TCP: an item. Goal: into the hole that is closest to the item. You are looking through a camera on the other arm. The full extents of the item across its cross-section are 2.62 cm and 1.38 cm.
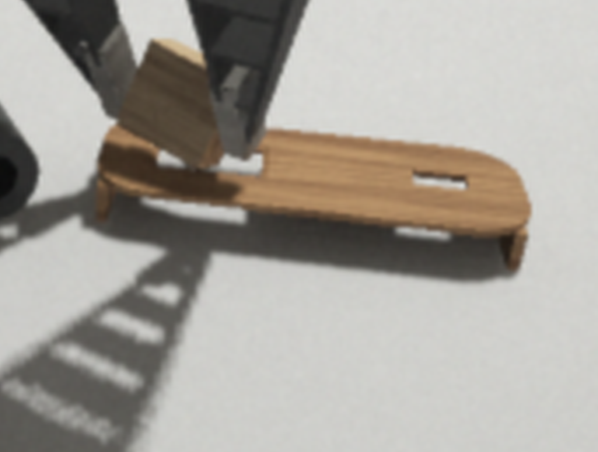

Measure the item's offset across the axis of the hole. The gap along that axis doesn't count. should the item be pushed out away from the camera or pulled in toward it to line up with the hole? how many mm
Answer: pushed out away from the camera, 7.6 mm
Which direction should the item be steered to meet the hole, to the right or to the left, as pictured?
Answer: It should be steered to the right.
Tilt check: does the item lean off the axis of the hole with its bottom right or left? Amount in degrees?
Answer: 18° left
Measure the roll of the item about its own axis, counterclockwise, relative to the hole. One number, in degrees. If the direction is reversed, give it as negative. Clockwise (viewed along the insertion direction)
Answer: -25
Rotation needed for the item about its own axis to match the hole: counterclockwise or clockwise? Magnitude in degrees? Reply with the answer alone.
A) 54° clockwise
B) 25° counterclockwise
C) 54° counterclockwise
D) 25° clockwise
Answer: B
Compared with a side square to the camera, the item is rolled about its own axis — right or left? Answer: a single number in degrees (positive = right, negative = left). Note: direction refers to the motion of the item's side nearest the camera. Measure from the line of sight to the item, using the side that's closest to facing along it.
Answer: -22
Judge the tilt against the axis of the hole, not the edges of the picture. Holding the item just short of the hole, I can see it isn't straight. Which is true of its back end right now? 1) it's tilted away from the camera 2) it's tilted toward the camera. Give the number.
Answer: 1
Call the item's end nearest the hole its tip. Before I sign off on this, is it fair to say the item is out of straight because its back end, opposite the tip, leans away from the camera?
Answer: Yes
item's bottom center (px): (166,145)
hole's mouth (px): (210,155)
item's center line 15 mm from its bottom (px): (189,93)
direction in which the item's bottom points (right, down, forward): [-0.35, 0.88, 0.33]
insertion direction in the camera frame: [-0.02, 0.87, 0.49]
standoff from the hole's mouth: 5.6 mm
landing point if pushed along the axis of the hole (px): (165,164)
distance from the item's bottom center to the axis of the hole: 14.0 mm
